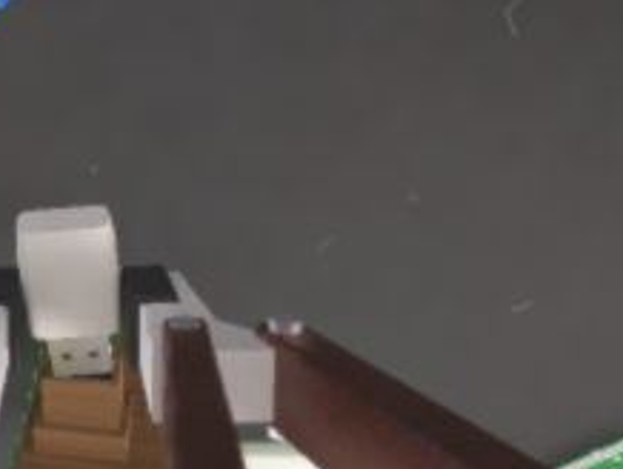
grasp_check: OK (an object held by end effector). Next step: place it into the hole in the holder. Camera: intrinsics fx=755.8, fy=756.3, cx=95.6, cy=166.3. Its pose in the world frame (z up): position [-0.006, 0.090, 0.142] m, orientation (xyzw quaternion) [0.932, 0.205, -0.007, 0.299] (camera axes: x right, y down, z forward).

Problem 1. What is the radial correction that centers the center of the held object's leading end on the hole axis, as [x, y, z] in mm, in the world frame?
[-0.1, -0.1, -0.2]

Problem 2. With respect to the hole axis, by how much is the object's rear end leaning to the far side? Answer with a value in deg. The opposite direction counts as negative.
1

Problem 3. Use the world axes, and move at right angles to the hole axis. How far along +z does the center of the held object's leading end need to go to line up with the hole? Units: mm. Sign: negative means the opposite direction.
0

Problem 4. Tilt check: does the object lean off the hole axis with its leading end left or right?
Right

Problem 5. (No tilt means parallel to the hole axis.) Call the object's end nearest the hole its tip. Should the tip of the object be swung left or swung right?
It should be swung left.

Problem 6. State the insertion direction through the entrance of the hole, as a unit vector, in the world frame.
[0.39, -0.92, 0.00]

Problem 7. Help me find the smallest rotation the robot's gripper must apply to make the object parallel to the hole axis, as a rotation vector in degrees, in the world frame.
[0, 0, -4]

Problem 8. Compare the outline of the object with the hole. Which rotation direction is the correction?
Clockwise
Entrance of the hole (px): (82, 368)
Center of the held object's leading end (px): (83, 366)
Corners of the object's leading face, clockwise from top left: (54, 360), (111, 356), (112, 372), (53, 377)
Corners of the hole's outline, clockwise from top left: (54, 355), (114, 361), (111, 380), (50, 374)
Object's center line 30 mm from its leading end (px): (67, 253)
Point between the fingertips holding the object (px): (74, 299)

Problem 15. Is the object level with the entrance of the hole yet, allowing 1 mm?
Yes
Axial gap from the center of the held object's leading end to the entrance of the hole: 1 mm
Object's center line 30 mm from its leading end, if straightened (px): (79, 254)
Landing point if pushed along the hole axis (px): (83, 368)
